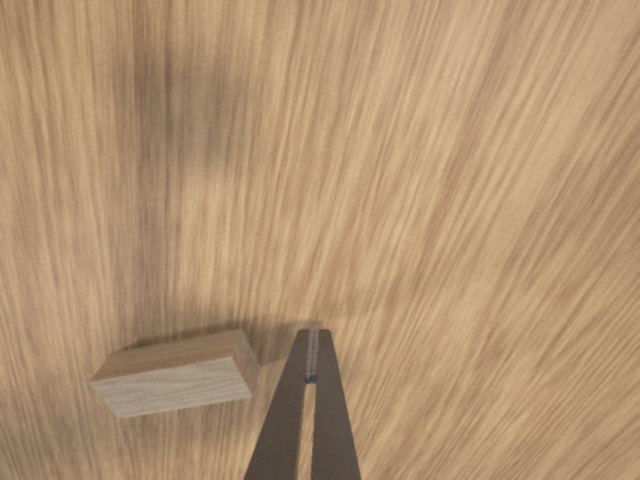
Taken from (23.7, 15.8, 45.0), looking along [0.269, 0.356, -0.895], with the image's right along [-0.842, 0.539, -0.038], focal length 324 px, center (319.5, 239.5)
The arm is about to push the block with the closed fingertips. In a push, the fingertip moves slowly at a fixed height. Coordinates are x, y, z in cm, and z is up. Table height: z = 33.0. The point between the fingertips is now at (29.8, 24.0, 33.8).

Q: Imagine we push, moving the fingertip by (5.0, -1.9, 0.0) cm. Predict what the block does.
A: It slides, and turns counterclockwise by about 15° (seen from above).
